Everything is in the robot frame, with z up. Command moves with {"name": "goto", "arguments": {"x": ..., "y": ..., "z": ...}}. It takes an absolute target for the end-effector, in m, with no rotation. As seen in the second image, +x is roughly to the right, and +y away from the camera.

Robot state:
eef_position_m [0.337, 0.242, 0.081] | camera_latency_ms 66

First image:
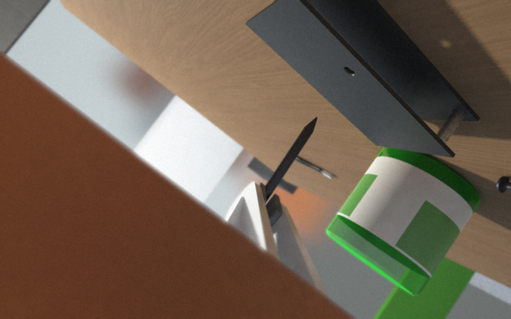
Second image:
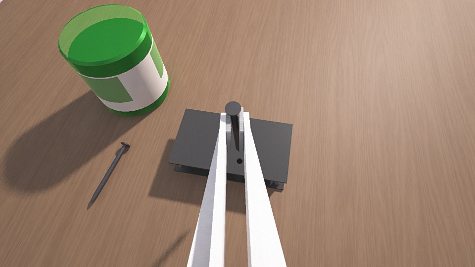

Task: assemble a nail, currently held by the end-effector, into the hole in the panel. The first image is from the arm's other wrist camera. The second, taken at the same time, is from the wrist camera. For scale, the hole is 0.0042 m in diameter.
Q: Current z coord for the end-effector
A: 0.081 m

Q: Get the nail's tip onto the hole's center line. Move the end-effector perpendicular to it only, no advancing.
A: {"name": "goto", "arguments": {"x": 0.337, "y": 0.244, "z": 0.081}}
